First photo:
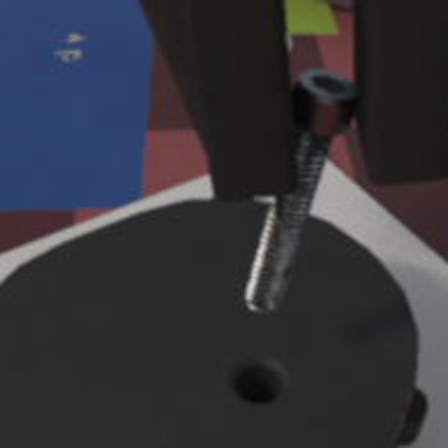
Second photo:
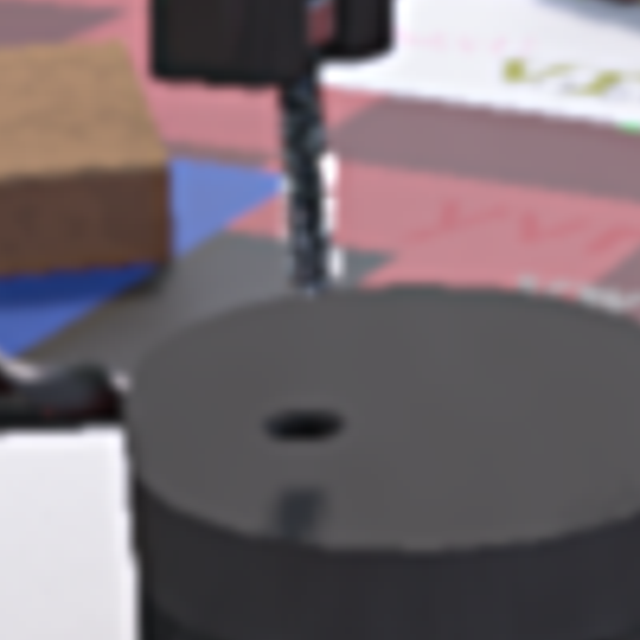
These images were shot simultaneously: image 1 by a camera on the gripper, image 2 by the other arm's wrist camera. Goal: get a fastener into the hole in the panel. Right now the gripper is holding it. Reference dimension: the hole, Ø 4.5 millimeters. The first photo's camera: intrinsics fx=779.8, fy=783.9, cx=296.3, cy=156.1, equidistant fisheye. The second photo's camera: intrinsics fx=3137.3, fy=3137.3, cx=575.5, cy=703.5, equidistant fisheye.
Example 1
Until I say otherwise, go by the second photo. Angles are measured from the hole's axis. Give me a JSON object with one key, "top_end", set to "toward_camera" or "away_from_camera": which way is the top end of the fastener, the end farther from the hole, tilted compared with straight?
{"top_end": "toward_camera"}
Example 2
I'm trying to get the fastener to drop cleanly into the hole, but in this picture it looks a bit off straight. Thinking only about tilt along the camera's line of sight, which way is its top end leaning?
Toward the camera
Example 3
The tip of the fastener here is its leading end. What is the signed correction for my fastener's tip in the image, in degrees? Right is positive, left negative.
-2°
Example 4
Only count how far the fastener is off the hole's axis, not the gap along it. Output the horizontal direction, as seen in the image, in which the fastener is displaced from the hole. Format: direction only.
right
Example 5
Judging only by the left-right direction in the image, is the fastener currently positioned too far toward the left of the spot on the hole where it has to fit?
No
